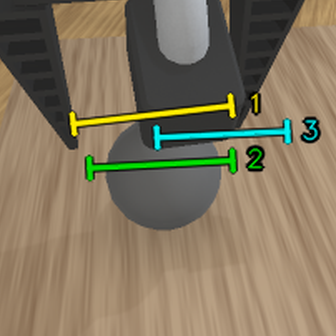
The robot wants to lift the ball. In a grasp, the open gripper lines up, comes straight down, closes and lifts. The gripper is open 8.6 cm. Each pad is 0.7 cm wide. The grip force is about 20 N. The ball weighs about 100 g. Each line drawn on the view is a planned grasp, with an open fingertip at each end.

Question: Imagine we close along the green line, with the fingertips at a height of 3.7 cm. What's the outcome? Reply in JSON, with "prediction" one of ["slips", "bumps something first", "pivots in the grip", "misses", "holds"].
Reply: {"prediction": "holds"}
